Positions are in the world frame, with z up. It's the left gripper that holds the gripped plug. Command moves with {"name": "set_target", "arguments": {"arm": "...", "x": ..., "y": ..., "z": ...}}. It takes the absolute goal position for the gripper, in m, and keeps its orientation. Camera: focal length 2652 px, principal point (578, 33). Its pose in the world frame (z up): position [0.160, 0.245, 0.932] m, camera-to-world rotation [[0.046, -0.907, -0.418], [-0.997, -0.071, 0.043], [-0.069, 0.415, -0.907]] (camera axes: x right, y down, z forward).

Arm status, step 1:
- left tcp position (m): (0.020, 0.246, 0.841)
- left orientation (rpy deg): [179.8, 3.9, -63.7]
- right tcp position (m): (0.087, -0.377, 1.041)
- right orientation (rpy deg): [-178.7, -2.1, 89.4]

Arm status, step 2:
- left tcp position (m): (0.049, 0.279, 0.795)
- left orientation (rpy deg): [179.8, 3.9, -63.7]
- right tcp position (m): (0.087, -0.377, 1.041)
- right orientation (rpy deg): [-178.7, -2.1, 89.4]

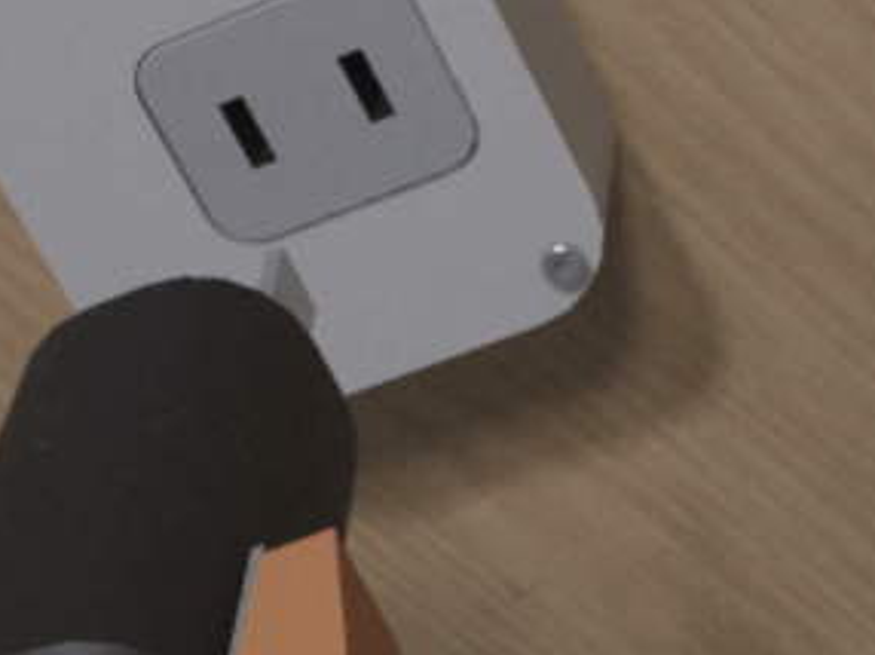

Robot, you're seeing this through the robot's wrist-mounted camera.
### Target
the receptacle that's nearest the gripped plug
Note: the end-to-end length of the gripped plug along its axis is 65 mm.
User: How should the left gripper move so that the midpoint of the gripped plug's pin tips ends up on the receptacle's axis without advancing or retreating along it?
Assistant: {"name": "set_target", "arguments": {"arm": "left", "x": 0.049, "y": 0.278, "z": 0.795}}

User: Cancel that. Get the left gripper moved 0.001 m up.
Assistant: {"name": "set_target", "arguments": {"arm": "left", "x": 0.049, "y": 0.279, "z": 0.796}}

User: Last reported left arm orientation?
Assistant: [179.8, 3.9, -63.7]
